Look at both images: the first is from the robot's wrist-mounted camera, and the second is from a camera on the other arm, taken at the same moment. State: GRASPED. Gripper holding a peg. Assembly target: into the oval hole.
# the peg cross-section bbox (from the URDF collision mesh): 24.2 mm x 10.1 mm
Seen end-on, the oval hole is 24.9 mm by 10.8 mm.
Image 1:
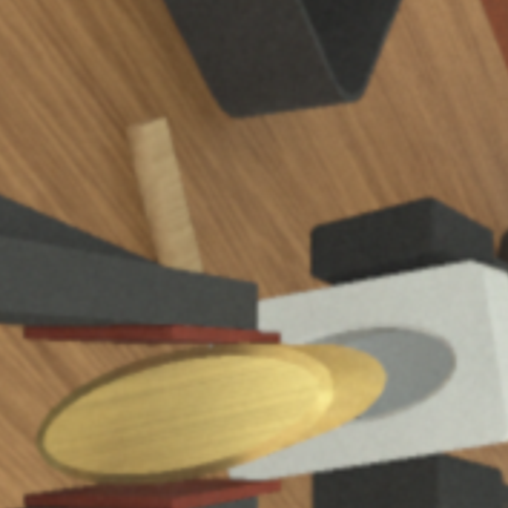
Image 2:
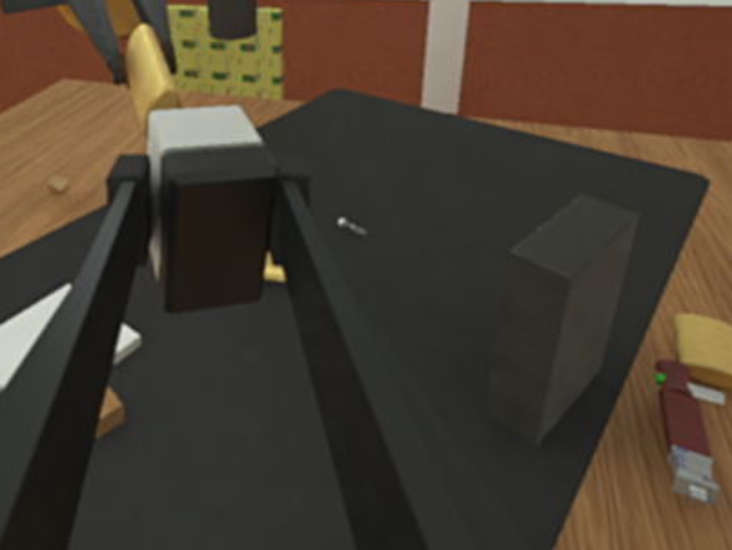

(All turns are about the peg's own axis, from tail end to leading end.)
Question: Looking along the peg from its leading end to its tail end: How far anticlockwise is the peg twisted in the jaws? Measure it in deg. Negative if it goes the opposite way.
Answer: -12
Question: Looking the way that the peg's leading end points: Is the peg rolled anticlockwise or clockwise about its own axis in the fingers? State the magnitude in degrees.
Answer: Anticlockwise, 12 deg
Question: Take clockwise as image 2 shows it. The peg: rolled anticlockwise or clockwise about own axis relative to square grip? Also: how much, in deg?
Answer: Clockwise, 12 deg
